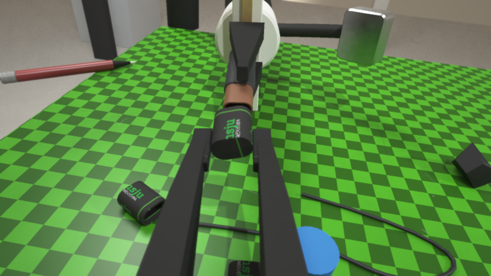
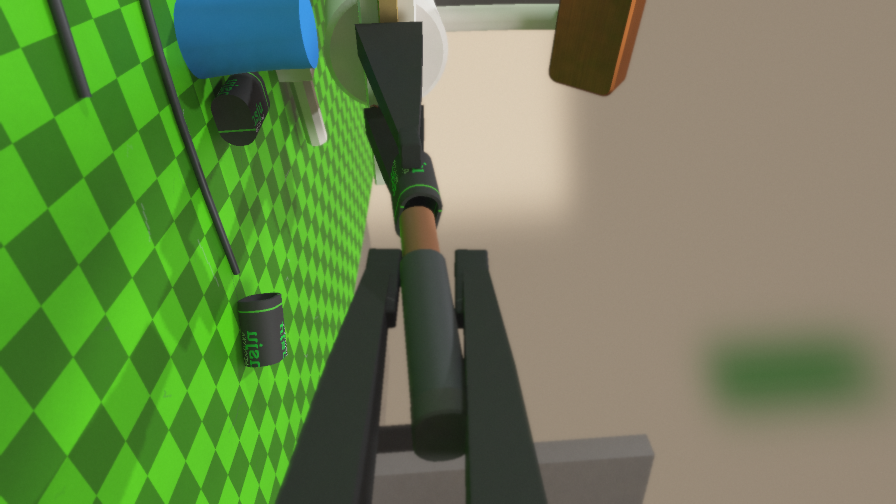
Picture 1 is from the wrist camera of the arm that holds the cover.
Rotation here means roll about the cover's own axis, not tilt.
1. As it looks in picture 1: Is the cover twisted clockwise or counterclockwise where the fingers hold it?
counterclockwise
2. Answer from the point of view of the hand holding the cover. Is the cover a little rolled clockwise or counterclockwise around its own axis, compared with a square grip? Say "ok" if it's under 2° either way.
counterclockwise
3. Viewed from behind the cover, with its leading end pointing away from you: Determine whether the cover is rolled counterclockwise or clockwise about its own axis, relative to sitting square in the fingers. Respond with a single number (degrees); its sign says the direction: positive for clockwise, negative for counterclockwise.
-13
